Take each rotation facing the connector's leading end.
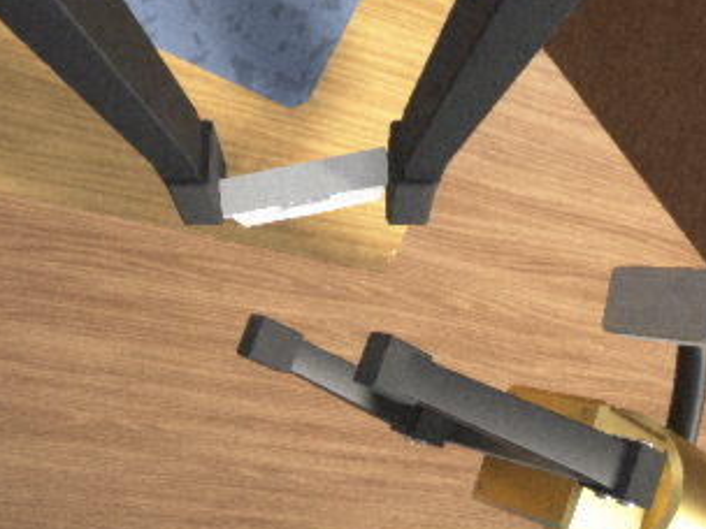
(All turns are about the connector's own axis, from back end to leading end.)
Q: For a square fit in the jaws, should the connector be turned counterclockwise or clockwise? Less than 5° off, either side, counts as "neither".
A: counterclockwise

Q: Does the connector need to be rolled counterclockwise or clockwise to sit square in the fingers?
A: counterclockwise
